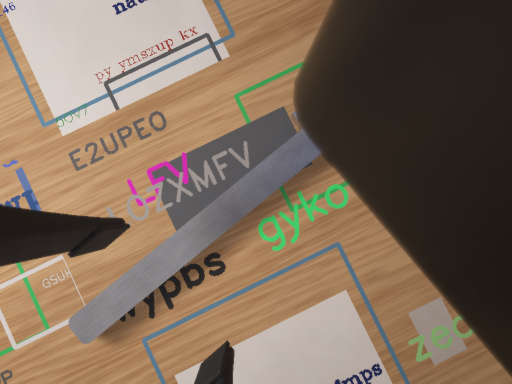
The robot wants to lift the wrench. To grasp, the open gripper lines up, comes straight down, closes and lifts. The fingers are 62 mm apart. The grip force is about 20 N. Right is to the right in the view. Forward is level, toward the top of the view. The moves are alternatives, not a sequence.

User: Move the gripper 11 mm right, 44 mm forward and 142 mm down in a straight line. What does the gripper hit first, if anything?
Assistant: The table

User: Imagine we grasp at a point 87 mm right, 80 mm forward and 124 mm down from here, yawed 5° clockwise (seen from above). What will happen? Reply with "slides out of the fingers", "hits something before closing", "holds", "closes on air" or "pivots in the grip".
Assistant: hits something before closing

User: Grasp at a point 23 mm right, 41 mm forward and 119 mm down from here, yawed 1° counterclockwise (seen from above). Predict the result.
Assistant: It's held firmly, and lifts cleanly.
